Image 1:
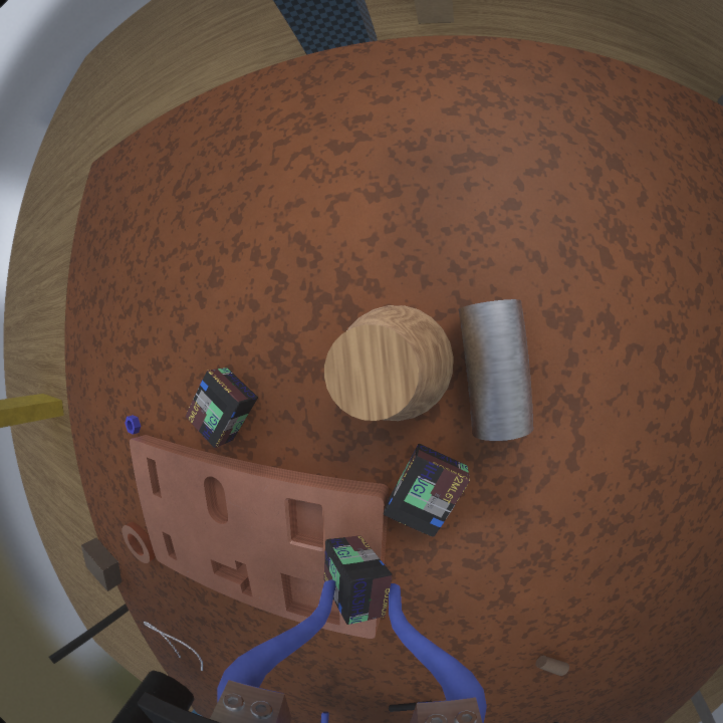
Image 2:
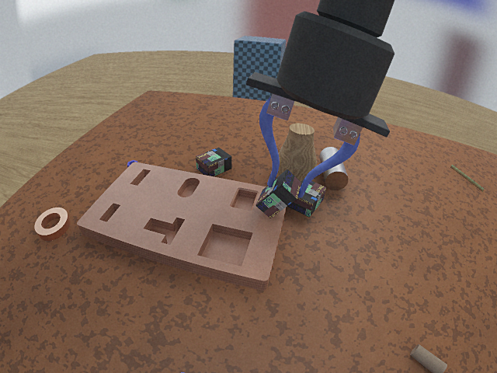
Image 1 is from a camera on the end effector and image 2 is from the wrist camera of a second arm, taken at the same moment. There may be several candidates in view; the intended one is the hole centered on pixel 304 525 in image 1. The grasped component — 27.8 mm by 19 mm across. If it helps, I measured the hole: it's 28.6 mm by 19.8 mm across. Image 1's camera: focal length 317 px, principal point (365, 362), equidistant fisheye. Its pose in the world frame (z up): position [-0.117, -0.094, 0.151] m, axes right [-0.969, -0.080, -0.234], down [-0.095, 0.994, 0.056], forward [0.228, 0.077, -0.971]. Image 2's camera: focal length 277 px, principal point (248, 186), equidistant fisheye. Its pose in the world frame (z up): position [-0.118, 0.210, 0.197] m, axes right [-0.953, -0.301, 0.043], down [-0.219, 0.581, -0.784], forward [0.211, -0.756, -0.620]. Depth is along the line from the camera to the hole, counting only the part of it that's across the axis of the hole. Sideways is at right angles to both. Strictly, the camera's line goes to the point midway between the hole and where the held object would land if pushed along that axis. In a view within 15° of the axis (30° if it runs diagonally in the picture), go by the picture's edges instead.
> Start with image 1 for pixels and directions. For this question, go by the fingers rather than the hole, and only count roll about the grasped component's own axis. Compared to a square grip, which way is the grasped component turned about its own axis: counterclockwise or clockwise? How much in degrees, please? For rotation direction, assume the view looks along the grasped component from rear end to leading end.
3 degrees clockwise
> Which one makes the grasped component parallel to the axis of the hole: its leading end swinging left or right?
Right
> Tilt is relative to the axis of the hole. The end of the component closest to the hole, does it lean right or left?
It leans left.
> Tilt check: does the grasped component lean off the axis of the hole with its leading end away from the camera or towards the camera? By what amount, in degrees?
21 degrees away
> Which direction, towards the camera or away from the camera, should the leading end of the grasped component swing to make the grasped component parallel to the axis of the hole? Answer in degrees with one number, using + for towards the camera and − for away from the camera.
+21
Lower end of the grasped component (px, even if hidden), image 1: (342, 558)
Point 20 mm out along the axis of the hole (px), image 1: (288, 545)
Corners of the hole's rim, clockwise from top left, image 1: (286, 499), (321, 506), (322, 549), (290, 542)
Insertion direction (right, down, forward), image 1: [0.23, -0.06, 0.97]
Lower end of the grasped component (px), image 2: (266, 203)
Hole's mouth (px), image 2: (244, 198)
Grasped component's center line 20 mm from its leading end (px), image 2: (280, 192)
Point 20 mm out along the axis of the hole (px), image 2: (245, 182)
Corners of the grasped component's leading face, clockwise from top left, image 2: (262, 190), (275, 201), (270, 218), (255, 205)
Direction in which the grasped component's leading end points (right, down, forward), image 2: [-0.62, 0.55, 0.56]
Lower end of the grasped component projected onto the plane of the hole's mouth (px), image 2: (265, 210)
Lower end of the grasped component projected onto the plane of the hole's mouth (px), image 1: (346, 549)
